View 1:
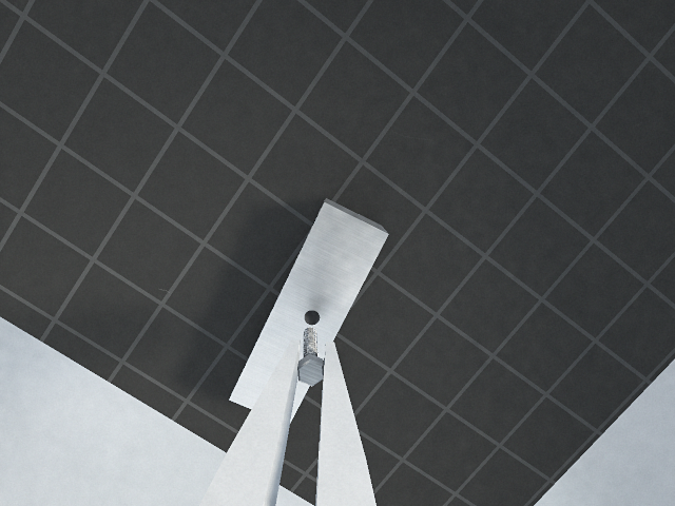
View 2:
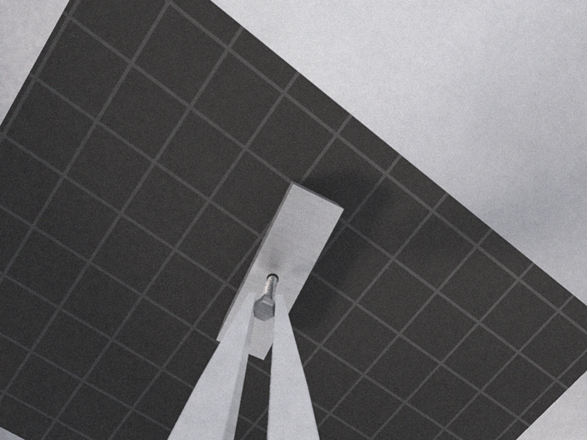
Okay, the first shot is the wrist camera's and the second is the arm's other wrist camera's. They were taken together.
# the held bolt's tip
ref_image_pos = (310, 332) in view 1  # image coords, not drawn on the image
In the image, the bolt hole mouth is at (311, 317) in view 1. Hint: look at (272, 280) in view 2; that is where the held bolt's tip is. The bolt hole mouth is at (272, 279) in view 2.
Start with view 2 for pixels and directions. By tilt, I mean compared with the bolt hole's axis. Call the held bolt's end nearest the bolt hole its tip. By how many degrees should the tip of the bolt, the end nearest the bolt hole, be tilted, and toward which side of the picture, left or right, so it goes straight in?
4° to the left

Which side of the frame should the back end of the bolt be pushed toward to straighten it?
Right

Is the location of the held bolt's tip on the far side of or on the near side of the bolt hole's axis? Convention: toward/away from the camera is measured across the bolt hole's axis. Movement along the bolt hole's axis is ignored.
near side

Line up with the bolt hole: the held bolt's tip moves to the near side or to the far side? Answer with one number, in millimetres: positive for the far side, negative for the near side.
2.7
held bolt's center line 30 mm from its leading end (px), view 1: (311, 372)
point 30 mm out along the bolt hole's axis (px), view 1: (306, 351)
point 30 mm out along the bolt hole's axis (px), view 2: (270, 307)
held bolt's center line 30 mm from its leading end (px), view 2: (263, 311)
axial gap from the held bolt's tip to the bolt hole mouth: 8.6 mm
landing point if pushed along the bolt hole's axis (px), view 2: (273, 274)
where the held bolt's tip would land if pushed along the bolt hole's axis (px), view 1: (311, 324)

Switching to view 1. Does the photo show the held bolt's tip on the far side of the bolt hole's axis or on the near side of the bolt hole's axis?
far side

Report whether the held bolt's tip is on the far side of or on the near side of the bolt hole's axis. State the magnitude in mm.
far side, 2.7 mm
